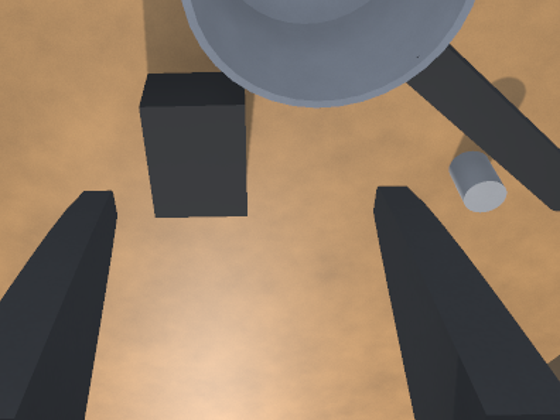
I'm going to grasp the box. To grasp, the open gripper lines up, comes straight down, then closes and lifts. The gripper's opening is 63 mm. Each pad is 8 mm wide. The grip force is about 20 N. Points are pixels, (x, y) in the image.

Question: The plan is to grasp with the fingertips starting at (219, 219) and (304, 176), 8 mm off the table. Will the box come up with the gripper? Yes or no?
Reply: No
